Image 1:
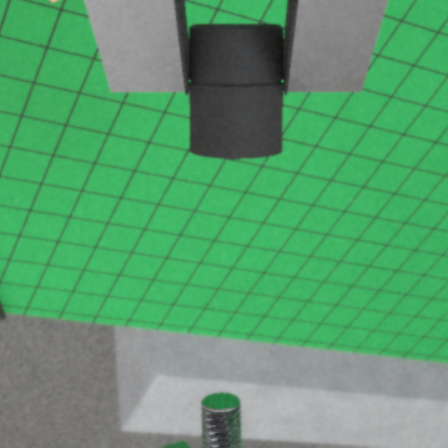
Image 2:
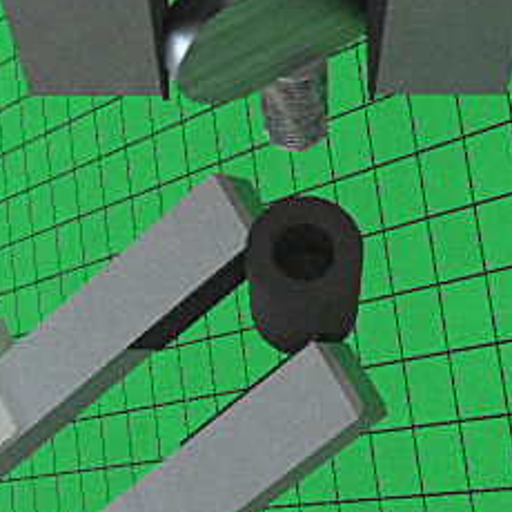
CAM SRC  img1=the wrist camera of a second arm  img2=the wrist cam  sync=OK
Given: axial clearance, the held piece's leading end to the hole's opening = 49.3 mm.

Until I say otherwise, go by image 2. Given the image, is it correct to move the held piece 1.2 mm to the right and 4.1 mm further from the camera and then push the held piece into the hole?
Yes. It's already straight, so go ahead.
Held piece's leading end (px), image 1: [220, 400]
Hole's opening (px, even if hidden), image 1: [236, 150]
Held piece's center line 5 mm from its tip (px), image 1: [221, 424]
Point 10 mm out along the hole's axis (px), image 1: [236, 201]
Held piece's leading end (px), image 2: [295, 123]
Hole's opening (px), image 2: [304, 249]
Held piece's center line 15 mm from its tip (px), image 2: [292, 60]
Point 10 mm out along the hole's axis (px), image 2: [304, 223]
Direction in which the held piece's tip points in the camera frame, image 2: [0.04, 0.47, 0.88]
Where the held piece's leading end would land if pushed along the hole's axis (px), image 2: [296, 276]
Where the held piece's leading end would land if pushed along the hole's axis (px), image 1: [220, 153]
